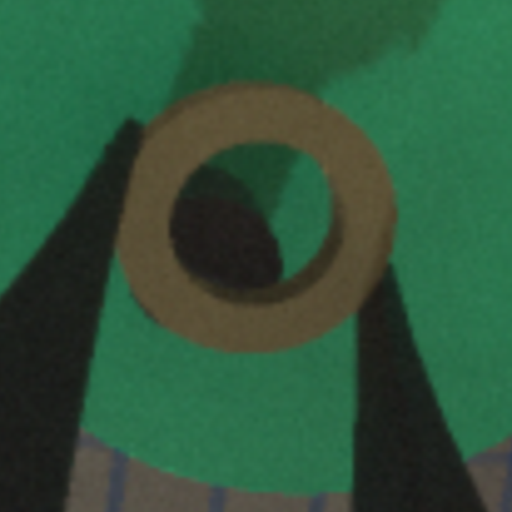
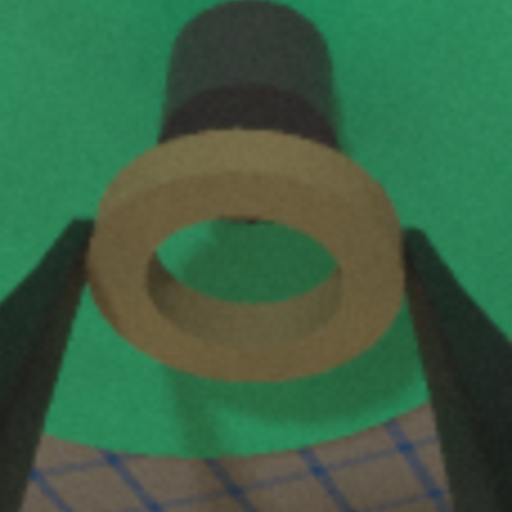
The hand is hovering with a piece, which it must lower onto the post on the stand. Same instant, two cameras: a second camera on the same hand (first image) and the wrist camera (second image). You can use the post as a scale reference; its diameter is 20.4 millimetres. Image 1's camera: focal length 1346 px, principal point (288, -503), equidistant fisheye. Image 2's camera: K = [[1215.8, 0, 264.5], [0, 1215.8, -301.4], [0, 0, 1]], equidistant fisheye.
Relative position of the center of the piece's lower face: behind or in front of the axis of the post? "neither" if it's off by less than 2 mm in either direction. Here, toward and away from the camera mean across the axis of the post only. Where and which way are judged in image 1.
In front
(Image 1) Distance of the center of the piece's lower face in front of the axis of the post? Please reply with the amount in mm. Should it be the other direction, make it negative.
7
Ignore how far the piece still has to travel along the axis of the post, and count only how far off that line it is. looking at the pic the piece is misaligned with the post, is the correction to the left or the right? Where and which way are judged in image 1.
to the left
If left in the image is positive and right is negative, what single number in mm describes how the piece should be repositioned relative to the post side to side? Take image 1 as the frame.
+8 mm
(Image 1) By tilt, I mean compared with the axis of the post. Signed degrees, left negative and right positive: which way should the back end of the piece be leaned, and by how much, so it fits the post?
-4°
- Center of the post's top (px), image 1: (204, 268)
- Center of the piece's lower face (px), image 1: (247, 211)
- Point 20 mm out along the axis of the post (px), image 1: (221, 320)
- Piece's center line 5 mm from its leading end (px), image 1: (255, 220)
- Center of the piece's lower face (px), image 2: (248, 242)
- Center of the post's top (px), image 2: (247, 156)
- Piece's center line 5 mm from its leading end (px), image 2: (245, 272)
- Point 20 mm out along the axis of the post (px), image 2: (243, 277)
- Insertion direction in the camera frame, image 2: [0.01, -0.28, 0.96]
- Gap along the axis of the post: 3 mm
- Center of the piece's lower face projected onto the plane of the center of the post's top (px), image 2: (248, 224)
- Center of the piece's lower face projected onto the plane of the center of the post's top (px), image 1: (244, 204)
